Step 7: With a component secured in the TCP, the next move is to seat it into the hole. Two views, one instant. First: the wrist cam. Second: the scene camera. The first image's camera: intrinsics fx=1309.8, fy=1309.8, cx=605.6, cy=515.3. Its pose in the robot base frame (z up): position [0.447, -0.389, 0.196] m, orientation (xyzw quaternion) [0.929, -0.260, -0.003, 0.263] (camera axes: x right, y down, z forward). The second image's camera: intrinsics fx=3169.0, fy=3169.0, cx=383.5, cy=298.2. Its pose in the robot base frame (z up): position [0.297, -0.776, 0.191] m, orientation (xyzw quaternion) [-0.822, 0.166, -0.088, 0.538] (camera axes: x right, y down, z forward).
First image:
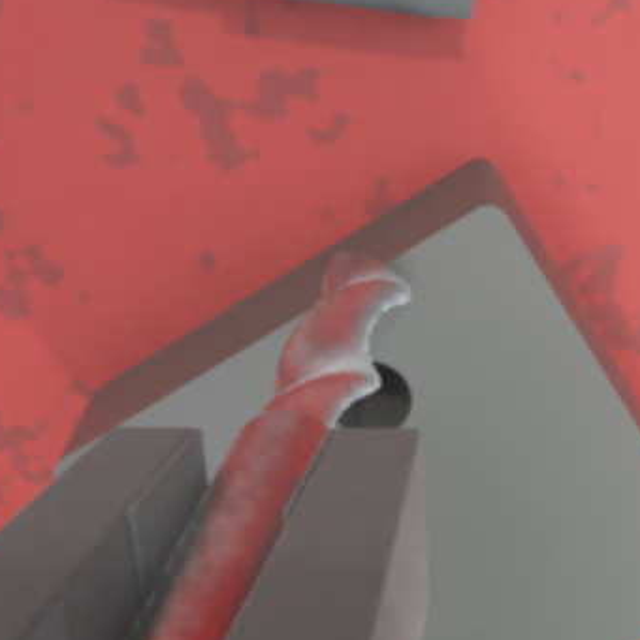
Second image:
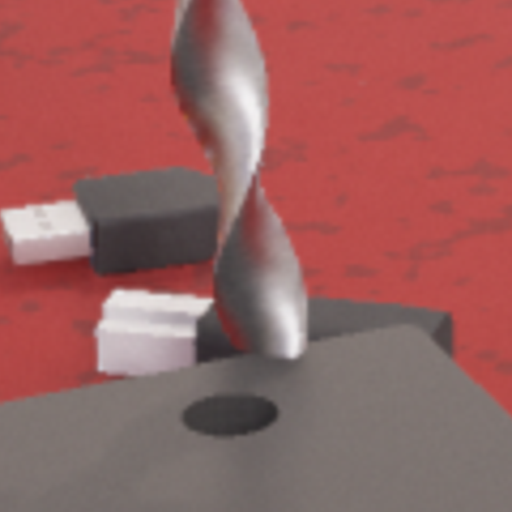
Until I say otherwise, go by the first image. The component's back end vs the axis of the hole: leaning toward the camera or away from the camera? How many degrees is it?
Away, 1 deg

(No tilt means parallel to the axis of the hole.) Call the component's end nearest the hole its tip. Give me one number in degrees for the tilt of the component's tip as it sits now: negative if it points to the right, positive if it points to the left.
-7°

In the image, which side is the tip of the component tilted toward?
Right

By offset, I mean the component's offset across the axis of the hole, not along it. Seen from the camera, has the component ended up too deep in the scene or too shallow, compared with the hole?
Too shallow

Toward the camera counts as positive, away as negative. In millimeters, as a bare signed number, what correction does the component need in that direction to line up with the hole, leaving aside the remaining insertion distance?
-18
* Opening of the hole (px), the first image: [370, 399]
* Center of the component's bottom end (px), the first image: [371, 278]
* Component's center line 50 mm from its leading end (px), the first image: [297, 446]
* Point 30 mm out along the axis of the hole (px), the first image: [363, 502]
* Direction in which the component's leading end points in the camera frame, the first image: [-0.01, -0.50, 0.87]
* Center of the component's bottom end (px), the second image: [268, 346]
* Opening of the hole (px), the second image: [230, 414]
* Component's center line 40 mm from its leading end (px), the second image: [212, 44]
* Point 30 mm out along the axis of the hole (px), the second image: [216, 181]
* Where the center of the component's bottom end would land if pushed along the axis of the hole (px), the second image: [269, 351]
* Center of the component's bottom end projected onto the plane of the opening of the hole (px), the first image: [371, 276]
